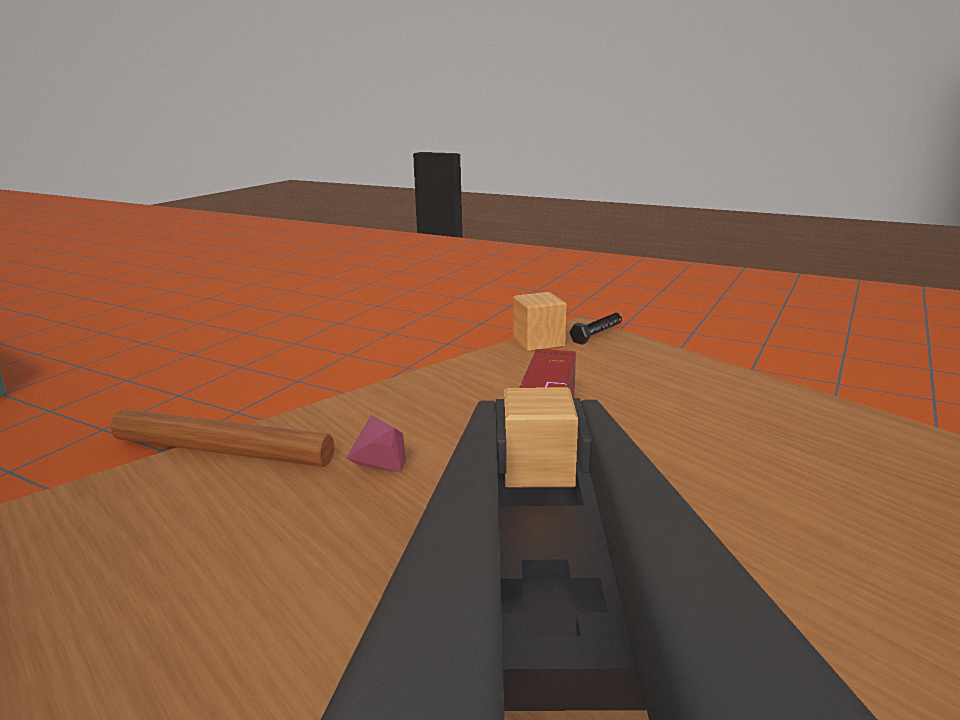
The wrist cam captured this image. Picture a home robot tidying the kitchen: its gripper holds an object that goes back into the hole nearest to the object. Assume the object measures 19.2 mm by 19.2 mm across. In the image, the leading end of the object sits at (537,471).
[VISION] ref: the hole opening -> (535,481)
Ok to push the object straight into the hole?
Yes. It's lined up and straight, so slide it straight in.
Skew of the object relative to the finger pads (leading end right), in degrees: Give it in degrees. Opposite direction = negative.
0
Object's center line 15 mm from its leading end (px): (538,425)
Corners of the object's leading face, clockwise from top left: (507,456), (564,455), (571,487), (508,487)
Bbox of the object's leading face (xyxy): [507, 455, 571, 487]
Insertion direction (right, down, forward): [0.02, 0.93, 0.38]
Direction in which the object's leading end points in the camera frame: [0.02, 0.93, 0.38]
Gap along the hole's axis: 2.7 mm
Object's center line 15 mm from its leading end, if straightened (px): (538,425)
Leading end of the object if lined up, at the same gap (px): (535,473)
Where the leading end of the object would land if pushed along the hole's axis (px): (537,479)
